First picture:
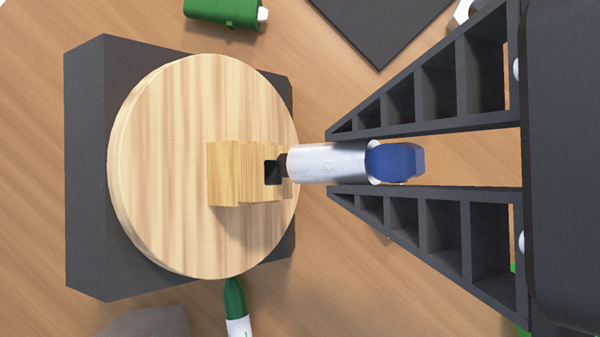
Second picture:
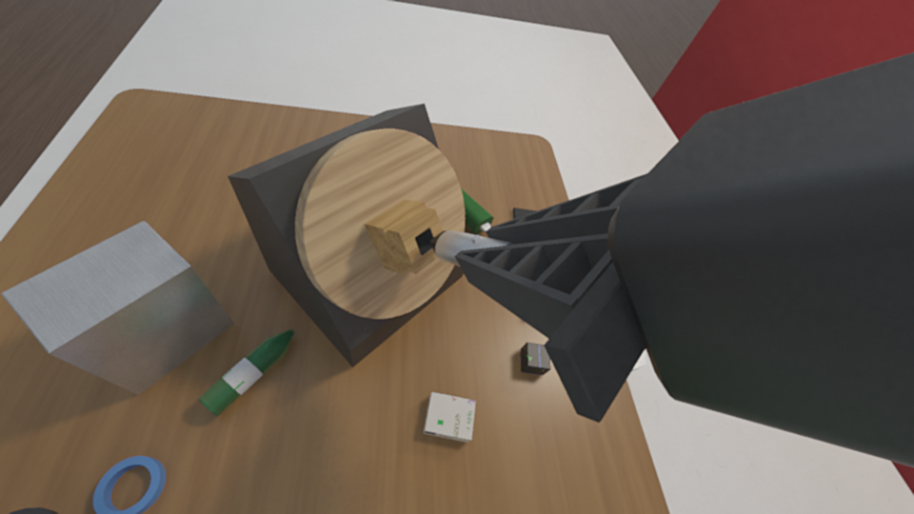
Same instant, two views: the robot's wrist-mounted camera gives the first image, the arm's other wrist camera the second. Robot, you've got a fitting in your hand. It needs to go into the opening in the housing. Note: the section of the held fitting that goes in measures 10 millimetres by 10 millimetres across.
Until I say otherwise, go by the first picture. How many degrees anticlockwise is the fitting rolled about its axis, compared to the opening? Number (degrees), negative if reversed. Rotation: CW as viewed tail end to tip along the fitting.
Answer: 4

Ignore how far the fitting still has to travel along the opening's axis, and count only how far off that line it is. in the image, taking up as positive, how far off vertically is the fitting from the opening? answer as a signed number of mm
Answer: +3 mm

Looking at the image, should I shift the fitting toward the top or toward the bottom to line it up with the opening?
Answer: Shift it toward the bottom of the image.

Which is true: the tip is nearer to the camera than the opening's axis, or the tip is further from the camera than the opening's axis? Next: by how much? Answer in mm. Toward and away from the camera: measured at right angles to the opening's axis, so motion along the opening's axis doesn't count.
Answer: Further, 2 mm
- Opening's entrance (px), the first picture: [273, 172]
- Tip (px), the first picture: [282, 164]
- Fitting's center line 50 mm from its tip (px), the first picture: [387, 161]
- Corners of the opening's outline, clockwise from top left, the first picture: [264, 160], [281, 160], [281, 184], [264, 185]
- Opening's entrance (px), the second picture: [425, 241]
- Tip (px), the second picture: [436, 242]
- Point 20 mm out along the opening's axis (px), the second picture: [453, 248]
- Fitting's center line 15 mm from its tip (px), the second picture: [456, 248]
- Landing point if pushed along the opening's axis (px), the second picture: [431, 241]
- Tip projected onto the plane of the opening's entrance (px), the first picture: [276, 165]

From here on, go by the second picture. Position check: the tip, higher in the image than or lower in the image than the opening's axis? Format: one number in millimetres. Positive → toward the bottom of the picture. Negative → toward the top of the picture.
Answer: -1

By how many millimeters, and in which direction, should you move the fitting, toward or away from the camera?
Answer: 4 mm toward the camera

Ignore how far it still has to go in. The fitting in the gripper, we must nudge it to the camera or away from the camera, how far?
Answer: To the camera, 4 mm.
